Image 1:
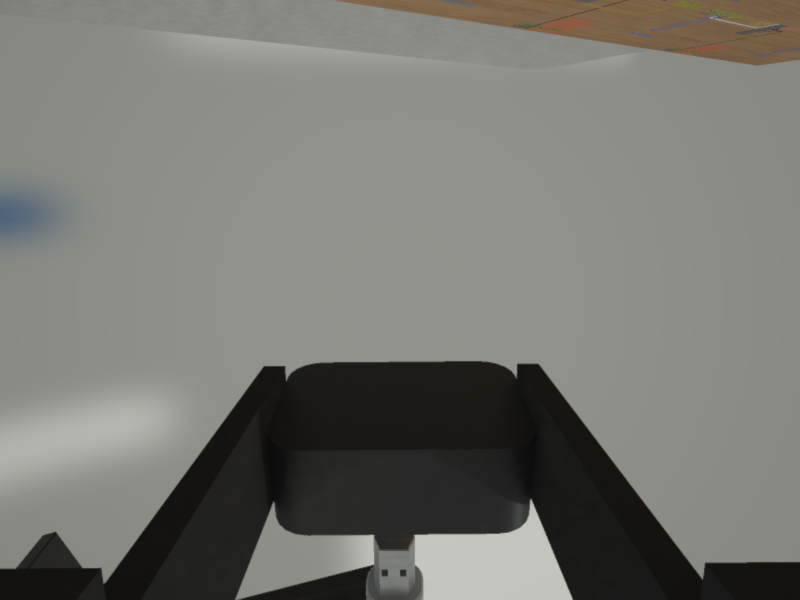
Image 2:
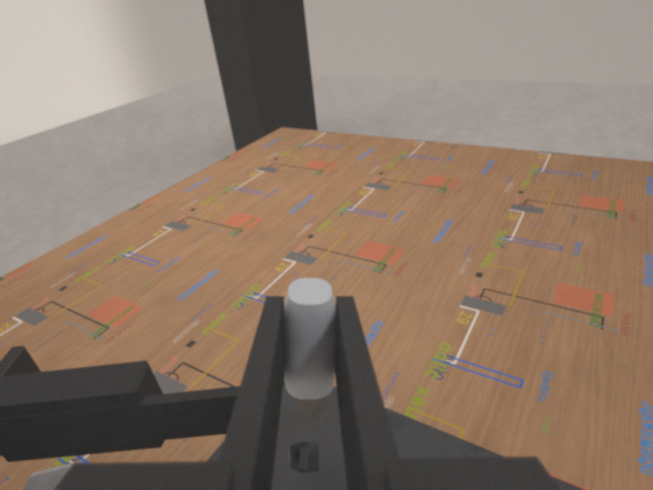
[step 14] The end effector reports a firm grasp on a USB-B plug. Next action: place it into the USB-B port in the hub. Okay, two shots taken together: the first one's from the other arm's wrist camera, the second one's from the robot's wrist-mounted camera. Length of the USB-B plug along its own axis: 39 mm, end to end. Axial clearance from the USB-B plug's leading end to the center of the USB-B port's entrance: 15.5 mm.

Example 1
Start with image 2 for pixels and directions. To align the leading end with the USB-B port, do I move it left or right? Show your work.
Leading end at (309,414), USB-B port at (303,456)
Gap along the axis ≈ 15.5 mm
Pushed straight in, it lands at (310,451)
Its miss has a component of 6.9 px right
Scale that way ≈ 3.73 px/mm
Offset = 6.9 / 3.73 = 1.8 mm
Answer: left
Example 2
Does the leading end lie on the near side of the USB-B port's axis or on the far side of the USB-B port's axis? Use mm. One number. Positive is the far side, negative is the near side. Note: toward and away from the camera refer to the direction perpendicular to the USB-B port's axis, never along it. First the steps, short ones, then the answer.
Image 2: leading end at (309,414), USB-B port at (303,456)
Image 1: leading end at (394,535), USB-B port at (385,475)
Let g be the gap along the axis, d the offset away from image 2's camera, and s the offset to the right in image 2
s ≈ 1.9 mm
In image 2 it looks 9.6 mm out along the axis: 0.55 g + 0.84 d - 0.01 s = 9.6
In image 1 it looks 11.2 mm out along the axis: 0.79 g + 0.06 d - 0.61 s = 11.2
Solving: g = 15.5 mm, d = 1.3 mm
Answer: 1.3
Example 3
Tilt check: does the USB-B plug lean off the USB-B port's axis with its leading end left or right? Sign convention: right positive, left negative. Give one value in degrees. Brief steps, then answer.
Leading end at (309,414)
30 mm back along its center line: (309,323)
If it were straight, that would be at (306,323)
The difference has a component of 3.0 px right
At about 4.61 px/mm, that's 3.0 / 4.61 = 0.7 mm
Its back end leans asin(0.7 / 30) = 1° that way, so its leading end points left
Answer: -1
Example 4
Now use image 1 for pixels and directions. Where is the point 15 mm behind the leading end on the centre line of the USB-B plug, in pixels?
(395,592)
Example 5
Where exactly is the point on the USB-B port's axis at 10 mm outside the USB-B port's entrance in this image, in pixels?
(386,519)
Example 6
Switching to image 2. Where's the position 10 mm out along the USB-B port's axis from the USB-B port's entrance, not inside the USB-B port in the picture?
(302,432)
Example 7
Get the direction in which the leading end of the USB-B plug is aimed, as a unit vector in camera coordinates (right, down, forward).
[-0.02, 0.85, 0.52]
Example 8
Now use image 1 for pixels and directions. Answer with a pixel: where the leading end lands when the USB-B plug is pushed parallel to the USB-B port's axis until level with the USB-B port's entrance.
(393,468)
